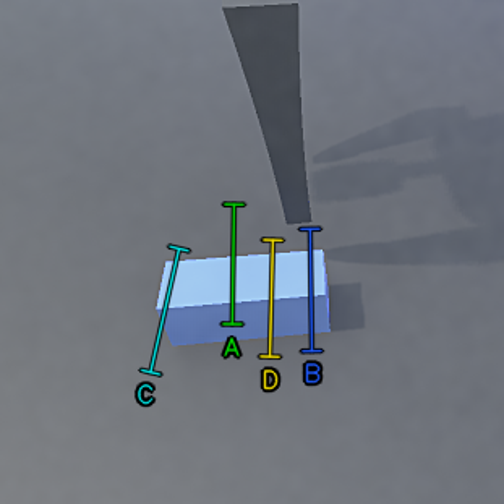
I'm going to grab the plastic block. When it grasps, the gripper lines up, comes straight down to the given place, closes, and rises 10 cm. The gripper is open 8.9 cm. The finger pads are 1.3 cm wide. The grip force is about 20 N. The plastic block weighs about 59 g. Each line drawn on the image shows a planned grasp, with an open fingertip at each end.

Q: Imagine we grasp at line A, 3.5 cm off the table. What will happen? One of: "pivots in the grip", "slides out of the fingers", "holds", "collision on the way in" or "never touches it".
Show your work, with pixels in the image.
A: Open fingertips: [234, 204] and [232, 324]
Way in: clear.
Between the pads: nothing. They close 1.0 cm short of it.
Answer: never touches it
